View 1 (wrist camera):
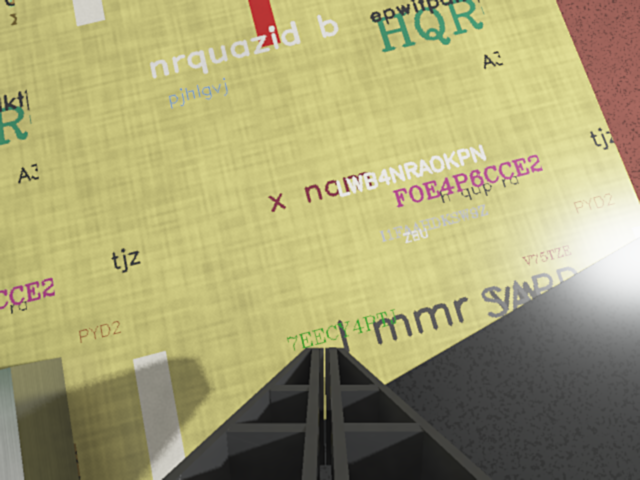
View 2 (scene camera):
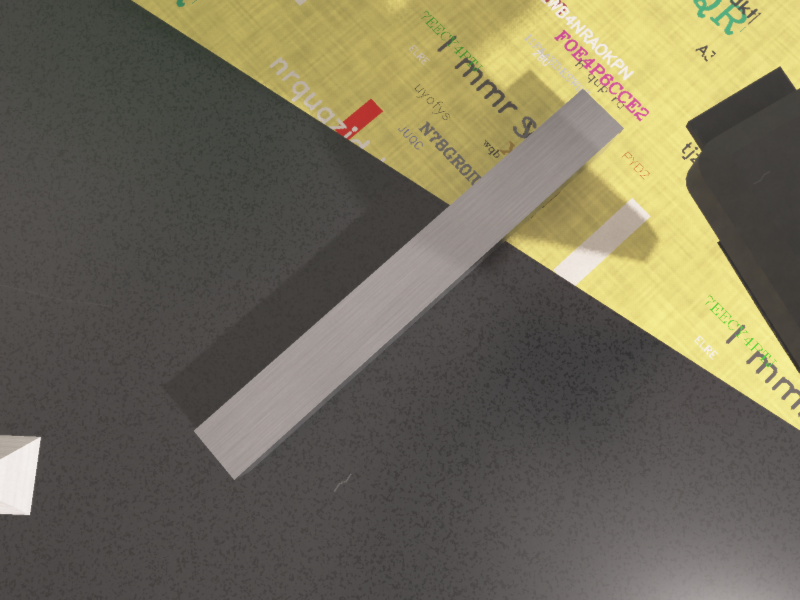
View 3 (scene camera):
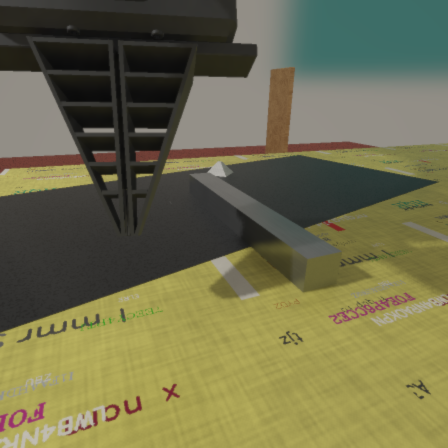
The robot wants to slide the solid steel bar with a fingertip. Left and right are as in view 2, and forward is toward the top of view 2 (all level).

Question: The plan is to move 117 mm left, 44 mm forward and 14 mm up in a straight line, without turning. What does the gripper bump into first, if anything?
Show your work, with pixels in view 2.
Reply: Path of the gripper's tip: [781, 311] to [454, 179]
Height above the table: 41 mm to 54 mm
Nothing is in the way.
Answer: Nothing
